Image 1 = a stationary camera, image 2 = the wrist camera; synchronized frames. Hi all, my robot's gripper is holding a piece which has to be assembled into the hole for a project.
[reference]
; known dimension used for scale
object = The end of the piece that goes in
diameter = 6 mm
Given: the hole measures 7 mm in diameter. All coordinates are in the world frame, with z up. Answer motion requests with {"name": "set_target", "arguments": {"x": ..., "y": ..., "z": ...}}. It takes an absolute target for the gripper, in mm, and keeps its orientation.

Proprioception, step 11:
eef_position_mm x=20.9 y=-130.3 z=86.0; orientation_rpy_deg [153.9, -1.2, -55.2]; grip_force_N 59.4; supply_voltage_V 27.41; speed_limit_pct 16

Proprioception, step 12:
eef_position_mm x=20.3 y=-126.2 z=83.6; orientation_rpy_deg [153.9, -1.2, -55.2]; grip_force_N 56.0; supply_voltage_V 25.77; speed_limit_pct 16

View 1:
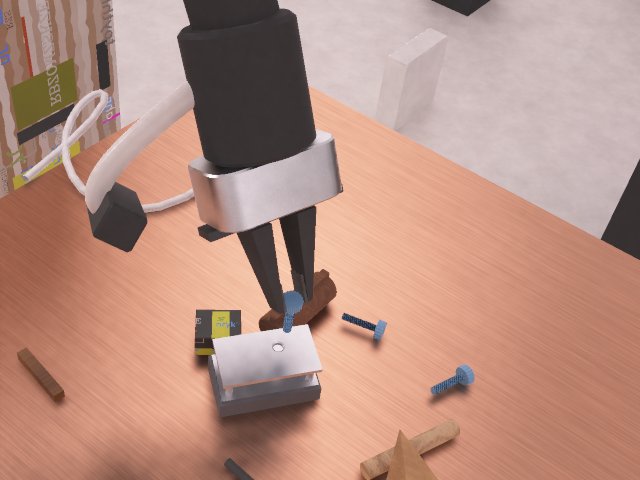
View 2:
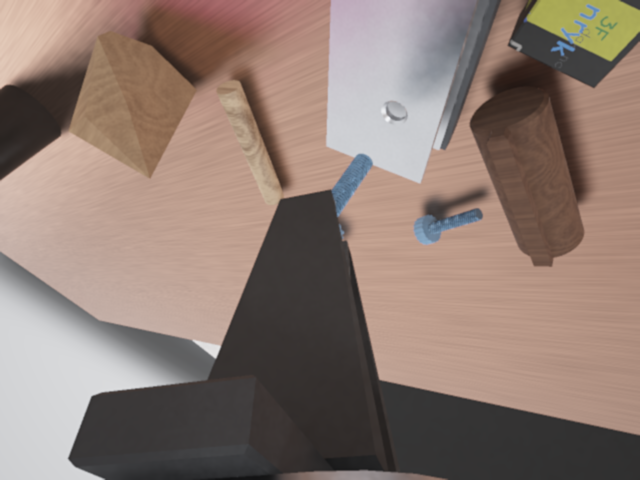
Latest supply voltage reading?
25.77 V
